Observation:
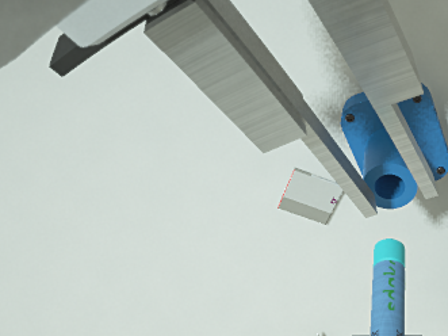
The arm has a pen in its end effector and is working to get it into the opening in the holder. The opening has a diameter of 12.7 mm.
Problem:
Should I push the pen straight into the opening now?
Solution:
Not yet. Swing the pen's back end 9 degrees to the near side, pivoting on its leading end. Move the pen 0.42 cm to the far side. Then push it straight in.
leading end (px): [389, 246]
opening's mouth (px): [389, 187]
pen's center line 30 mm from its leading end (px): [387, 319]
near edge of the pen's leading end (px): [389, 238]
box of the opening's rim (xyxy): [374, 174, 405, 199]
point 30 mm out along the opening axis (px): [389, 232]
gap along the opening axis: 4.29 cm
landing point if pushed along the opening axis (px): [389, 178]
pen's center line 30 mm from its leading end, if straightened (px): [389, 310]
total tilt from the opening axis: 9 degrees
